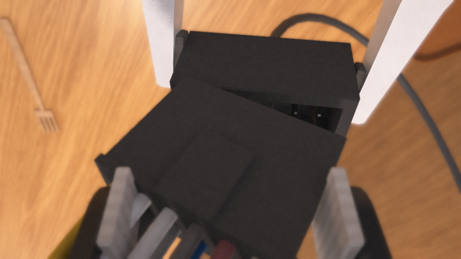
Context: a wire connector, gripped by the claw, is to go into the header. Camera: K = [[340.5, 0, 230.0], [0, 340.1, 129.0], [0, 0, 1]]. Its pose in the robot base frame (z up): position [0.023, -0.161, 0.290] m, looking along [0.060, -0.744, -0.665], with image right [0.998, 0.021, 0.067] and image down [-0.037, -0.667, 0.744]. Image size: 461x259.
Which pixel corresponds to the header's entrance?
(259, 121)
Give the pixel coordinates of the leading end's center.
(258, 125)
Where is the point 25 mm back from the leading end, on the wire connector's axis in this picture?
(199, 208)
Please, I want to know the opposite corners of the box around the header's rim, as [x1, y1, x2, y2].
[182, 93, 343, 147]
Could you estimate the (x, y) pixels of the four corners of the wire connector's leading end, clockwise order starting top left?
(187, 74), (348, 137), (332, 177), (192, 116)
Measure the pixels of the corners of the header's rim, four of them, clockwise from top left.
(182, 93), (343, 108), (329, 147), (188, 133)
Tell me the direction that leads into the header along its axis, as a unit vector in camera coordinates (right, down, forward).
[0.14, -0.74, 0.66]
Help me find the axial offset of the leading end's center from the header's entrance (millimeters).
7 mm
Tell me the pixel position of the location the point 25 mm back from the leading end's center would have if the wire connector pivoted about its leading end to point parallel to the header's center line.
(247, 223)
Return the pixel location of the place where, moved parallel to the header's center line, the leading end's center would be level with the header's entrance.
(261, 103)
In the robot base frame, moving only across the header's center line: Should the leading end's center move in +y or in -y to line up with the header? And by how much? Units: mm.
-y, 7 mm
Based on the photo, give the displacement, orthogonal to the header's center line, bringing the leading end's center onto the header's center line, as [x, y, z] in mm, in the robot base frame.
[0.2, -6.5, 0.0]
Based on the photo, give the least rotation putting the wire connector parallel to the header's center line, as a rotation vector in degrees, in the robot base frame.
[-1, 22, 0]
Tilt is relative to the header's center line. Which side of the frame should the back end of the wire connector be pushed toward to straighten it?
Right
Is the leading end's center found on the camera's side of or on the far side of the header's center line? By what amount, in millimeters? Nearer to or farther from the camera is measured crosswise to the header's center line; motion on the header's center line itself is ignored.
camera's side, 7 mm
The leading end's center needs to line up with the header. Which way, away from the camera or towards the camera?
away
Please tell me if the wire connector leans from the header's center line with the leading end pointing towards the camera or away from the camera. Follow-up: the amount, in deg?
towards, 0.9 degrees
